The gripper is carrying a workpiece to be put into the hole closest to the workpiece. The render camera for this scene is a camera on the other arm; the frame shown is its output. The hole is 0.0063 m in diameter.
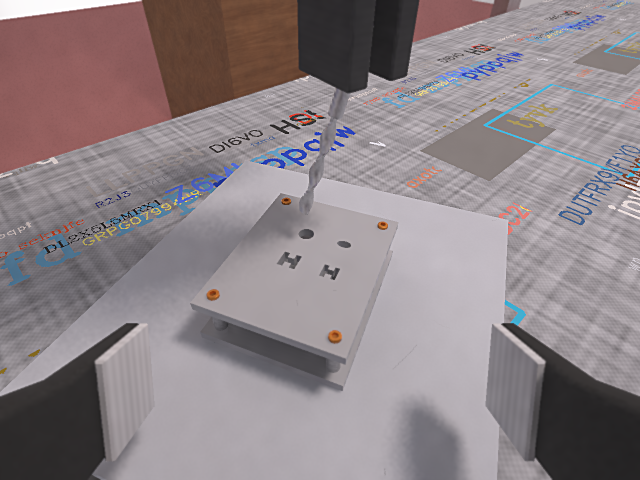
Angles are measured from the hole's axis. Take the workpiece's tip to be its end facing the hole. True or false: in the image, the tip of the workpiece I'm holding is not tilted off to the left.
False

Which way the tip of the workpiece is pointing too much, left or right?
It points too much to the left.

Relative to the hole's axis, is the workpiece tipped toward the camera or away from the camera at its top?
Away

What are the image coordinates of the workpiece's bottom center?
(303, 211)

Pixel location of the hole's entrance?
(306, 234)

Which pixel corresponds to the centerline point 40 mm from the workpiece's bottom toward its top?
(337, 108)

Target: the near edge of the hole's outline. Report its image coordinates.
(306, 239)

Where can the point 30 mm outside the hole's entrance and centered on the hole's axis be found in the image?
(305, 169)

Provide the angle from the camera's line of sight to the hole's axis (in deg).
48.8°

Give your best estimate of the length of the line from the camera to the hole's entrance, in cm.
15.4 cm

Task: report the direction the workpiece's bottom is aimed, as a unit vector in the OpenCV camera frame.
[-0.31, 0.82, 0.48]

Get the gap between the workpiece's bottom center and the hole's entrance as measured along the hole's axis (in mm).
12.1 mm

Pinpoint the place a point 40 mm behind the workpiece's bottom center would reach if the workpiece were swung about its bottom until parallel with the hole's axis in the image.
(300, 109)

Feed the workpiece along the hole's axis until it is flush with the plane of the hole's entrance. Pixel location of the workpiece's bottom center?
(303, 235)
